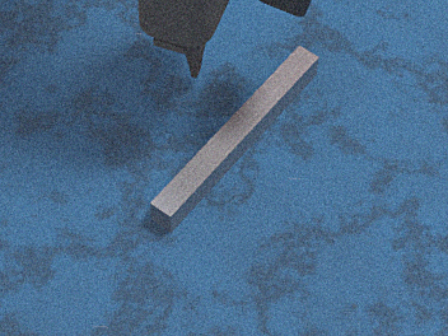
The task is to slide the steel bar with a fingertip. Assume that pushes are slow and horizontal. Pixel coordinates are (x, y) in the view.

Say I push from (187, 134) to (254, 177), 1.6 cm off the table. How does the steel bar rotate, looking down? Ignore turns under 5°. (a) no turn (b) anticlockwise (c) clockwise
b

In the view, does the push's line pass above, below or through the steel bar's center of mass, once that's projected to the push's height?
Below it

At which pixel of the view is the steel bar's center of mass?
(237, 135)
